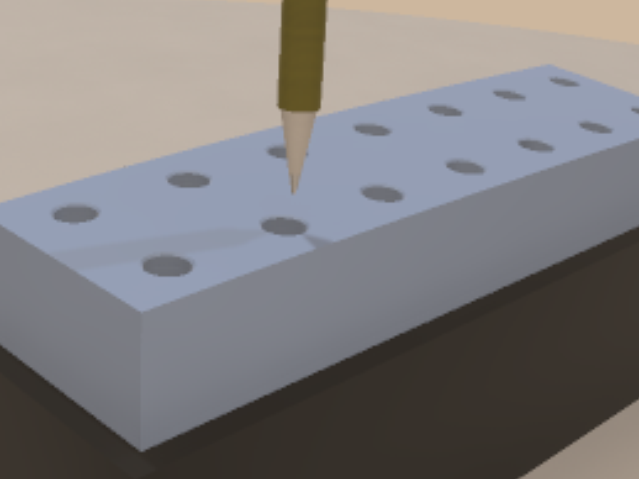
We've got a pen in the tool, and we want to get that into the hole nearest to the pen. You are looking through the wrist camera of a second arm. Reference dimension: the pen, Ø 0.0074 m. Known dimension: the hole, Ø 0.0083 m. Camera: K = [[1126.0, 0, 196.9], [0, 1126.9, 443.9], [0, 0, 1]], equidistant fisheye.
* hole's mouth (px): x=284, y=224
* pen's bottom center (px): x=293, y=193
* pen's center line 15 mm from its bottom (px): x=298, y=111
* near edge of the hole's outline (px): x=283, y=234
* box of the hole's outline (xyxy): [261, 215, 307, 234]

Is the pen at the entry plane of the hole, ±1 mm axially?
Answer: no
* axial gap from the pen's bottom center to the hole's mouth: 6.7 mm
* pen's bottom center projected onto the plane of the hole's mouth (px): x=291, y=228
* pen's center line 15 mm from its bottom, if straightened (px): x=299, y=112

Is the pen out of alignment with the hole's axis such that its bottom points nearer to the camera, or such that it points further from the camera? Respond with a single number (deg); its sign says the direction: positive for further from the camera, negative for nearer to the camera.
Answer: -2
